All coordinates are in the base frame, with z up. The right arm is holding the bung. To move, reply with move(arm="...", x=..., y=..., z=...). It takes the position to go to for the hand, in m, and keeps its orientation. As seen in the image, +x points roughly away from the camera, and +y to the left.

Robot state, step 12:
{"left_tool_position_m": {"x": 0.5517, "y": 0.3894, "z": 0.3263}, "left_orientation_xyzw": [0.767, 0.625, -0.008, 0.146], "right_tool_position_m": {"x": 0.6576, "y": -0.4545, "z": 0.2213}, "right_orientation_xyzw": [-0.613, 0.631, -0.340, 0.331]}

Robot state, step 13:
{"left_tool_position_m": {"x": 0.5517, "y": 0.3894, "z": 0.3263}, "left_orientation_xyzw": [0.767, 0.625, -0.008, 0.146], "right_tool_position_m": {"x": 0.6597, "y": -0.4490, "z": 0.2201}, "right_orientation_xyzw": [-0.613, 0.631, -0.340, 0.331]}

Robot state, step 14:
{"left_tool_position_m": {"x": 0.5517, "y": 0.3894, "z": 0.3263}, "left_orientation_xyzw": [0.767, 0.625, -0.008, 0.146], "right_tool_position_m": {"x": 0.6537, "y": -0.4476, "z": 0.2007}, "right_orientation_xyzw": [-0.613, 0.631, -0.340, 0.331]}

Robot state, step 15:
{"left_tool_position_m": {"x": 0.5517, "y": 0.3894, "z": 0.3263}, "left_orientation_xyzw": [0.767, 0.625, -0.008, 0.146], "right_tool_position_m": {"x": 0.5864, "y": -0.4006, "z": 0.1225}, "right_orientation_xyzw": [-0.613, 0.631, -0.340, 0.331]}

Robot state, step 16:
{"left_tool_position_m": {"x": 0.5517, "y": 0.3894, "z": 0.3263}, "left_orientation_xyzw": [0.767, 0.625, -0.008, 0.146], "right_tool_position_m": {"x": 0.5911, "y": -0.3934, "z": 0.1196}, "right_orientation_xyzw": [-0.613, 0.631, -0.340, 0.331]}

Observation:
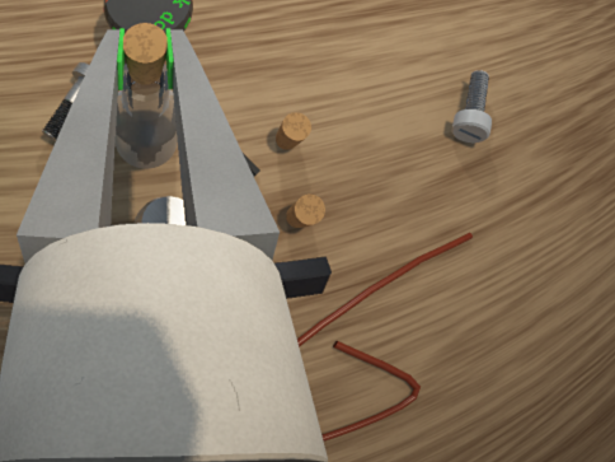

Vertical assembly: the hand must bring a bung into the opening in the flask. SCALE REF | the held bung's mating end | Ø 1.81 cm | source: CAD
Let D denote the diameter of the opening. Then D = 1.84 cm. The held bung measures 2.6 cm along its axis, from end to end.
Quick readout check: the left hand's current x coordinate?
0.5517 m
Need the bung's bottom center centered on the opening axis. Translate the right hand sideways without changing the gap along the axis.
move(arm="right", x=0.5901, y=-0.3934, z=0.1196)
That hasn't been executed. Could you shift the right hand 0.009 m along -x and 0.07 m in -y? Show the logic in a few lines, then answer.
Now at {"x": 0.5911, "y": -0.3934, "z": 0.1196}
Move by {"x": -0.0090, "y": -0.0700, "z": 0.0000}
x: 0.5911 - 0.0090 = 0.5821
y: -0.3934 - 0.0700 = -0.4634
z: 0.1196 + 0.0000 = 0.1196
Final answer: move(arm="right", x=0.5821, y=-0.4634, z=0.1196)
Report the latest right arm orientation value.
[-0.613, 0.631, -0.340, 0.331]
